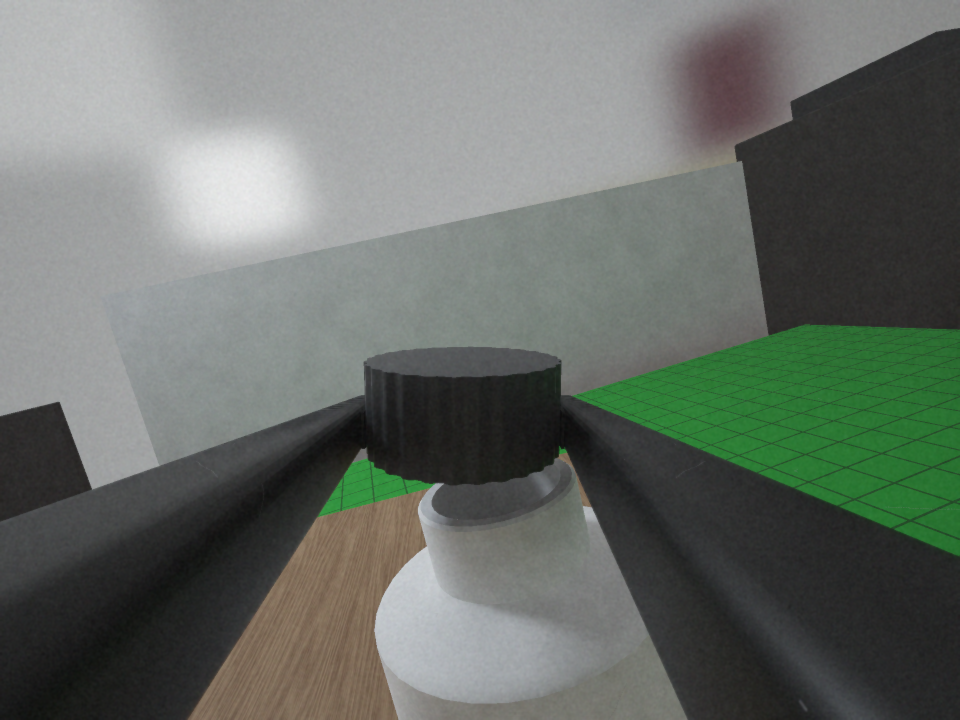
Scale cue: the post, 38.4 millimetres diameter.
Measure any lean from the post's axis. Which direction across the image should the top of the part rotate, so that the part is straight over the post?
Left

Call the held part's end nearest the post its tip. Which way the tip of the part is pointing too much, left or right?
It points too much to the left.

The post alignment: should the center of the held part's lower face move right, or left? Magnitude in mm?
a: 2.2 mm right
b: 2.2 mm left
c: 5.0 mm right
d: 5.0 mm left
c

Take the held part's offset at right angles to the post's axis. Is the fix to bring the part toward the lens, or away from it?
Away from the lens, 2.2 mm.

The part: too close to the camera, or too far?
Too close
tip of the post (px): (495, 485)
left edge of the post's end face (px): (420, 505)
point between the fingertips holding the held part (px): (465, 409)
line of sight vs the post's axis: 67 degrees
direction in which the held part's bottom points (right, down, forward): [0.00, 0.99, 0.14]
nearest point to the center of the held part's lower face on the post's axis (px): (484, 439)
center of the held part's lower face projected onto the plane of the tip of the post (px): (475, 494)
